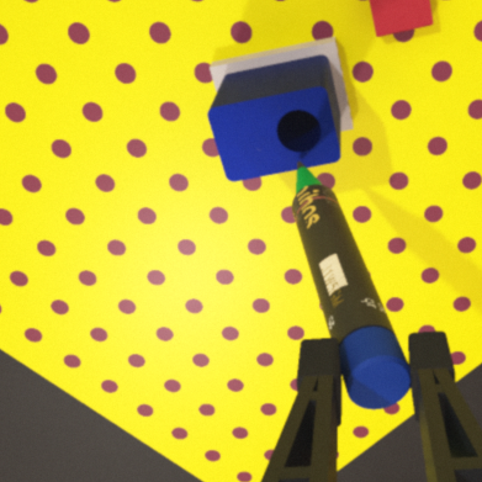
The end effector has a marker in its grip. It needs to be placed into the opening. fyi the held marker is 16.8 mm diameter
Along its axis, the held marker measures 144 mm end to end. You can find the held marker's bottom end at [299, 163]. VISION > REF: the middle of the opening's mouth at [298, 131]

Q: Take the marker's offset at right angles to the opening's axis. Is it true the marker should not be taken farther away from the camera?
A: Yes
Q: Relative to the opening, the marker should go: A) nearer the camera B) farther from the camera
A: A
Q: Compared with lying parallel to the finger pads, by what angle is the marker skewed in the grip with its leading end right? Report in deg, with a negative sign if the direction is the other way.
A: -10.6
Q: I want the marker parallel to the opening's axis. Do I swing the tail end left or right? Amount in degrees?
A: left, 10.5 deg
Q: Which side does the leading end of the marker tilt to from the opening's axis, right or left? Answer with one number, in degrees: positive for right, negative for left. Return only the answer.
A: -10.5
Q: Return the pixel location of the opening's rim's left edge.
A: [276, 128]
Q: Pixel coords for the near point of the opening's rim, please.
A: [301, 110]
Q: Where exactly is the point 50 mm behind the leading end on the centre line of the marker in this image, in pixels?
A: [319, 217]
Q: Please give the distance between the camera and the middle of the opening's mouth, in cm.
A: 31.2 cm
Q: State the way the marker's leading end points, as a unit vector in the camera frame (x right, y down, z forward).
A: [-0.19, -0.50, 0.84]
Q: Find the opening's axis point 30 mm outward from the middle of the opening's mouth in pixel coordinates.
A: [295, 159]
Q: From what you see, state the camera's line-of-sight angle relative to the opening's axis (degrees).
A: 20.2 deg
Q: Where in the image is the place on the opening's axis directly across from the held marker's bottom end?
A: [298, 133]
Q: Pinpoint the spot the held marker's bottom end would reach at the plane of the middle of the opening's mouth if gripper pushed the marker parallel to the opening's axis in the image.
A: [299, 160]
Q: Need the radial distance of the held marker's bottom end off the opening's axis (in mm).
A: 12 mm
